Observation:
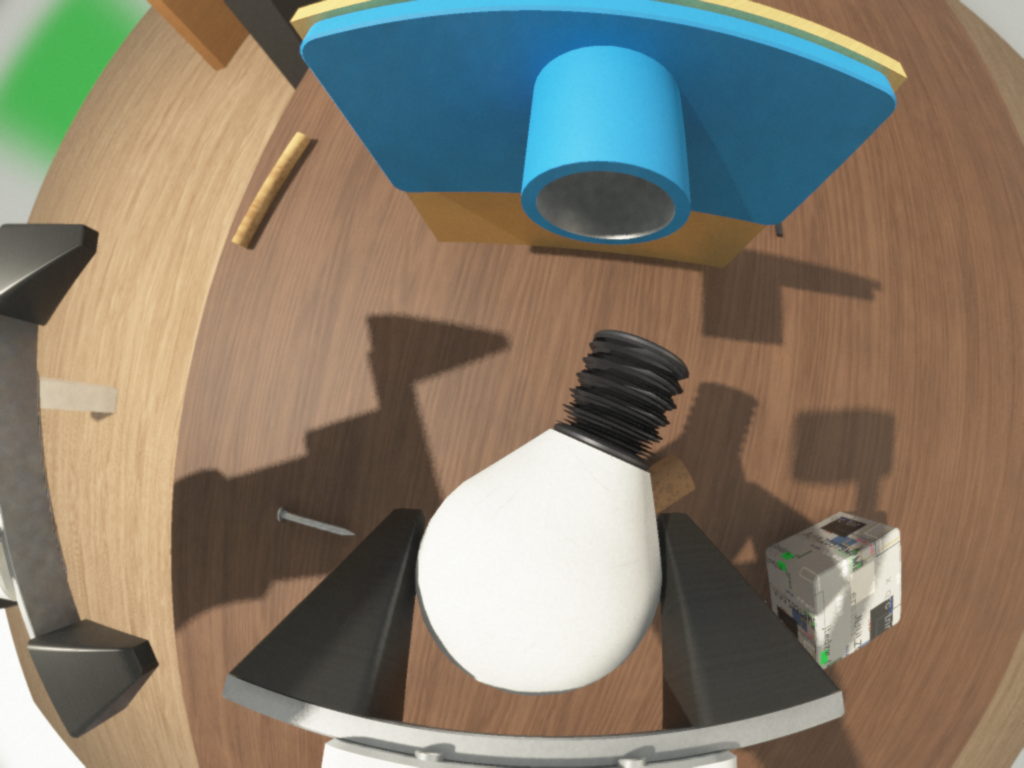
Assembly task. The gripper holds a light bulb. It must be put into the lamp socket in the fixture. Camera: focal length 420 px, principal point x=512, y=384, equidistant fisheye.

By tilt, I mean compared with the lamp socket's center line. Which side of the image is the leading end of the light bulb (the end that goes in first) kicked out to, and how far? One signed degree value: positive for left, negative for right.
-18°
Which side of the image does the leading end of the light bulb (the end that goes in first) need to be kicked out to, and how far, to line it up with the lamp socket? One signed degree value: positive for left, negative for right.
18°
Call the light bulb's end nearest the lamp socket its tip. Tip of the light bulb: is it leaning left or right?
Right.
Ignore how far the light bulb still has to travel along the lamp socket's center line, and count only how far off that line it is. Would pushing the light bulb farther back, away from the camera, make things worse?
Yes
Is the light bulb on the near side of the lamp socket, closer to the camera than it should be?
No
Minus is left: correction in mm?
-9.3 mm
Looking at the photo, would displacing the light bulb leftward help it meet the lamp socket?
Yes
